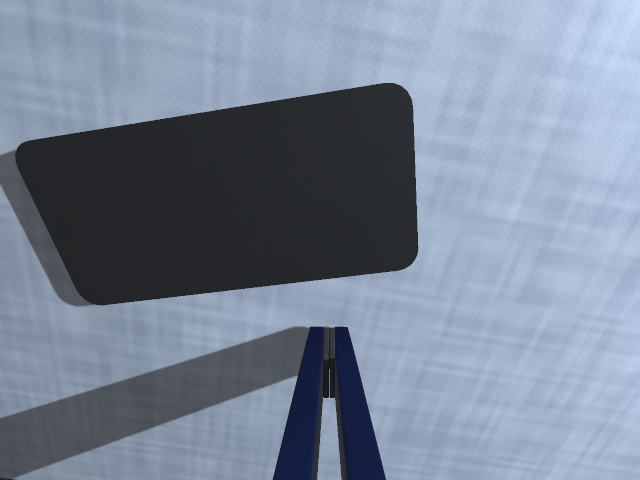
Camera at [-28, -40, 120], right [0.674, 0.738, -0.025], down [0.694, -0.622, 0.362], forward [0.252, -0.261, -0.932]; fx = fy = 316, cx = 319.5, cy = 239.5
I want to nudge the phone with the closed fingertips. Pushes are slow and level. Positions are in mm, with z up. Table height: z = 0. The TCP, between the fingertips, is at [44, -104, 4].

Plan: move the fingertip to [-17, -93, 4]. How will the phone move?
It slides along with almost no turn.

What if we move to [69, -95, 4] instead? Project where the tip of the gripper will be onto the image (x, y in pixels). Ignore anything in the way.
[381, 369]
